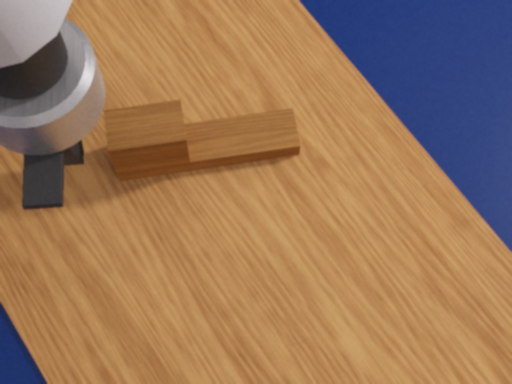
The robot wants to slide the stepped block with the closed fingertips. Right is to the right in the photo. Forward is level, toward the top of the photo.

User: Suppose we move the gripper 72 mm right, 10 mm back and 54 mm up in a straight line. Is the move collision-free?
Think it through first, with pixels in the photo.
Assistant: Path of the gripper's tip: [72, 158] to [170, 137]
Height above the table: 13 mm to 67 mm
After 25 mm, a finger hits the stepped block at [105, 122].
Answer: No
